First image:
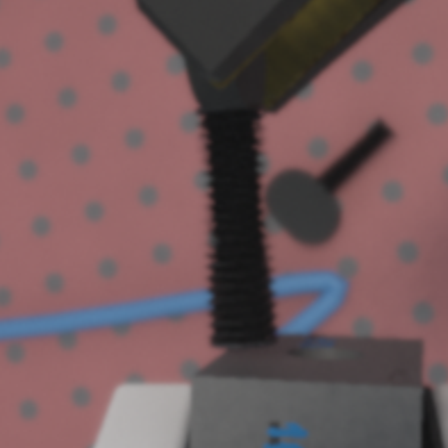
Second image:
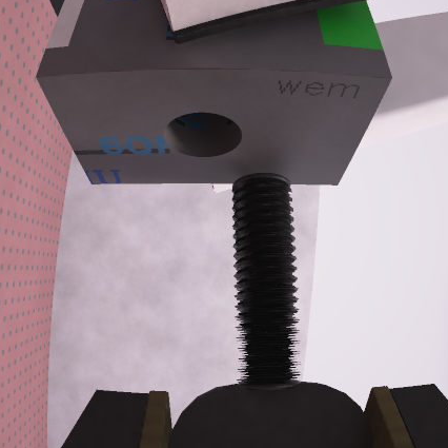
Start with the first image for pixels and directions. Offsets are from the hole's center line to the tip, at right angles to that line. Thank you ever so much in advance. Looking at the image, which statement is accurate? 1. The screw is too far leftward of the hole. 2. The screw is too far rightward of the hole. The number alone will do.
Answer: 1

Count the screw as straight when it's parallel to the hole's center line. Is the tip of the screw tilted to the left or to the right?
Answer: The tip is tilted to the right.

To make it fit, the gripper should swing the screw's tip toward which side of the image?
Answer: Left

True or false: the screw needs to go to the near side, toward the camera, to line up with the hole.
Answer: False
